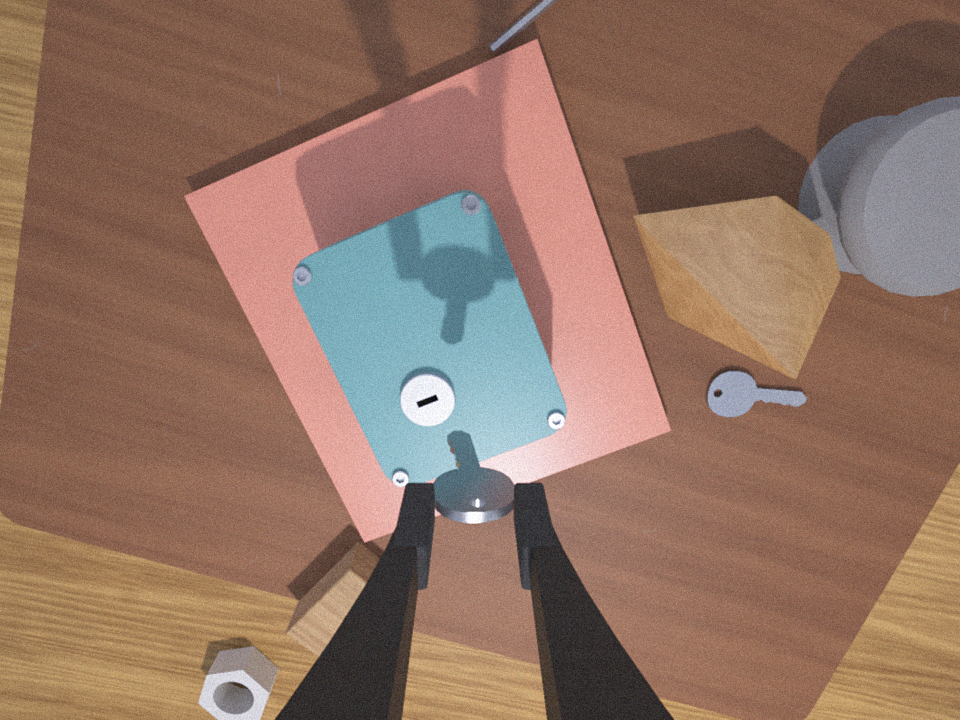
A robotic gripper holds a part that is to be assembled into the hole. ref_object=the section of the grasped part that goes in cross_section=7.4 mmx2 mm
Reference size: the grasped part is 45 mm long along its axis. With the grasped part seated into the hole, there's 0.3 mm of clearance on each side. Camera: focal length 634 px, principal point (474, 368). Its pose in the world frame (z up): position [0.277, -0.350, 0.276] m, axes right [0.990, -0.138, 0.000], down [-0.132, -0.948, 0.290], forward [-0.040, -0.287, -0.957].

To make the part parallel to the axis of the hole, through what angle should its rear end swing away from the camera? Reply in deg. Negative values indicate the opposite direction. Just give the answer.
-4

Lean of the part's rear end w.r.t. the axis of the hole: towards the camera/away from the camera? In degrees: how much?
away, 4 deg

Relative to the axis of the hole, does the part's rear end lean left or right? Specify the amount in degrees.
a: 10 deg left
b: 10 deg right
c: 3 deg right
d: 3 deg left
b

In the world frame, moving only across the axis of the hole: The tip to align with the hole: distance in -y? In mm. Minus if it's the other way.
-2.1

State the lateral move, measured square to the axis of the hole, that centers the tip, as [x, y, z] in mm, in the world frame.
[-11.1, 2.1, 0.0]

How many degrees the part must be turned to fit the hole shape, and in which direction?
22° counterclockwise

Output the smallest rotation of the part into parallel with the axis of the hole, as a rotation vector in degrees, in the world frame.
[-6, -8, 0]

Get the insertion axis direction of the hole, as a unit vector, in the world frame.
[0.00, 0.00, -1.00]
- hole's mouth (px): (427, 401)
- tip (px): (457, 433)
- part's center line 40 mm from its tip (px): (477, 505)
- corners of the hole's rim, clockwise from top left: (415, 401), (436, 393), (439, 400), (418, 408)
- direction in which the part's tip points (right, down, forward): [-0.15, -0.37, 0.92]
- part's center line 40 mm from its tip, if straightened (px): (452, 494)
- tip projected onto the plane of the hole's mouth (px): (459, 402)
